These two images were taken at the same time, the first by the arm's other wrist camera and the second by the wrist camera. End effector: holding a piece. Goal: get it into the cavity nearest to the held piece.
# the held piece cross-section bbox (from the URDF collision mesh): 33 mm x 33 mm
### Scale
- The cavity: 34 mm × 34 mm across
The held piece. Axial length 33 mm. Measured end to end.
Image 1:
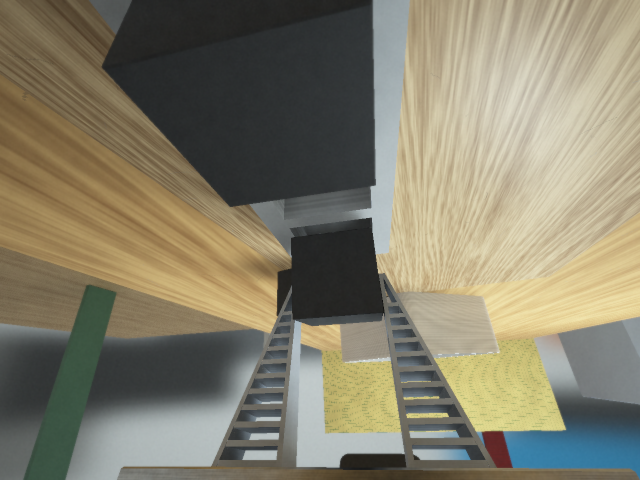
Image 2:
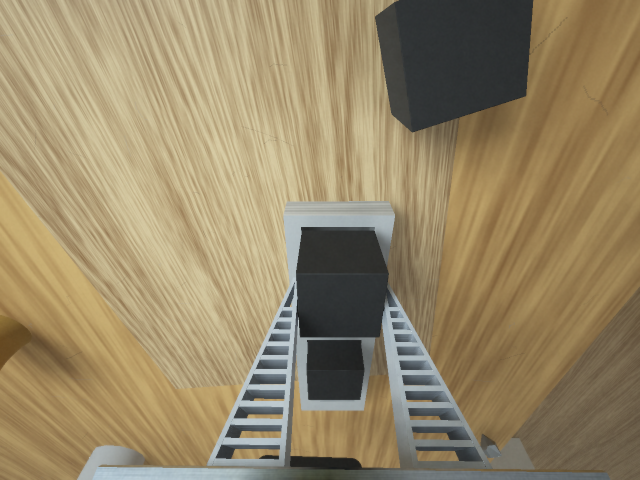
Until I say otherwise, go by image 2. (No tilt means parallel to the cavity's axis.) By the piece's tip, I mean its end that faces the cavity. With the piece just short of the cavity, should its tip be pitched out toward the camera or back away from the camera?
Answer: Out toward the camera

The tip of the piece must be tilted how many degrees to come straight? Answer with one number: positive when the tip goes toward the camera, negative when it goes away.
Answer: +4°
